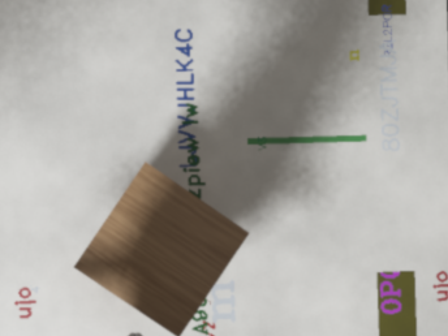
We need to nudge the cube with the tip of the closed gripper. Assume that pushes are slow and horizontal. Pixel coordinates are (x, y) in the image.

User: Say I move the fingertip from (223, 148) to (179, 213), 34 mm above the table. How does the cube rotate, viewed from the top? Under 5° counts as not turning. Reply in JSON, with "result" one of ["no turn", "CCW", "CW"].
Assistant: {"result": "no turn"}
